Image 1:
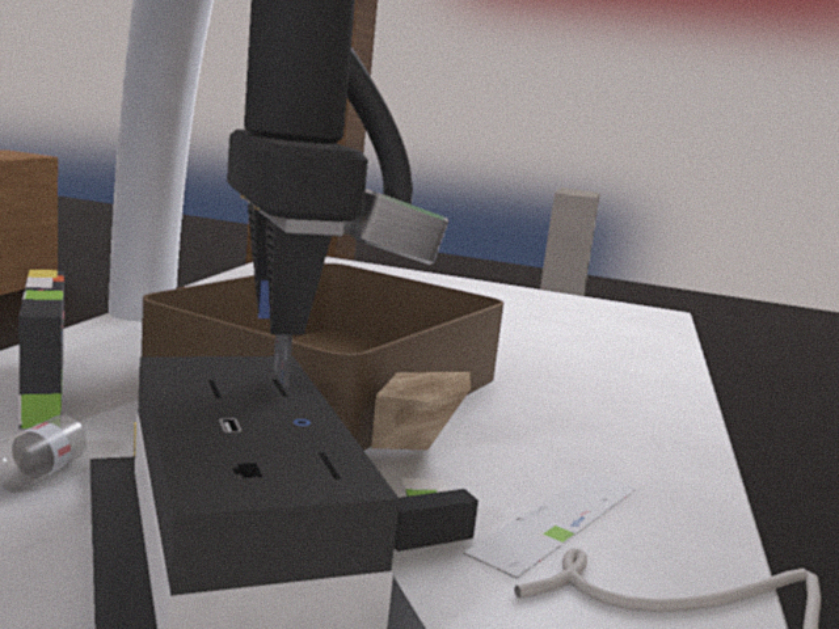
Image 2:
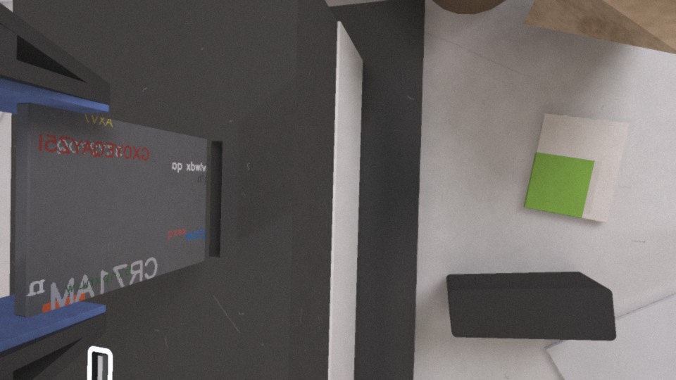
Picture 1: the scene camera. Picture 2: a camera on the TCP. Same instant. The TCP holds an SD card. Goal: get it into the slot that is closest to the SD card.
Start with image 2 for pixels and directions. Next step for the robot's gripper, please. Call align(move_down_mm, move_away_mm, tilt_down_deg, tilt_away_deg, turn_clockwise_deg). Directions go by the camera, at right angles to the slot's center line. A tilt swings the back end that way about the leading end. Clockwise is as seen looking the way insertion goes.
align(0.0, 0.0, 0, 0, 0)
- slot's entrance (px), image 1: (280, 387)
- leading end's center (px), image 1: (280, 378)
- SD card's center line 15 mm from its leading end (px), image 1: (282, 347)
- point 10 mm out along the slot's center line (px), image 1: (281, 367)
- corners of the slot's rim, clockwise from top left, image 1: (271, 379), (277, 379), (288, 396), (282, 396)
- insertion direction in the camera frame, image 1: [-0.11, 0.96, 0.24]
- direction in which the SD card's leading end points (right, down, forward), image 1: [-0.11, 0.96, 0.24]
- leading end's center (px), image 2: (201, 199)
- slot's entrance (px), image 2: (215, 199)
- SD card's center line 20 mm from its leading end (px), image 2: (114, 204)
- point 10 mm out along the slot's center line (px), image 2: (183, 200)
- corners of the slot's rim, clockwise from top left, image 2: (211, 140), (222, 140), (220, 257), (209, 256)
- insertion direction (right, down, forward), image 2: [0.26, -0.01, 0.97]
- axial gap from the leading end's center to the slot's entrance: 4.7 mm
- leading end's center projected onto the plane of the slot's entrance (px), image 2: (215, 199)
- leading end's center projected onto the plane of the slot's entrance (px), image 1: (280, 387)
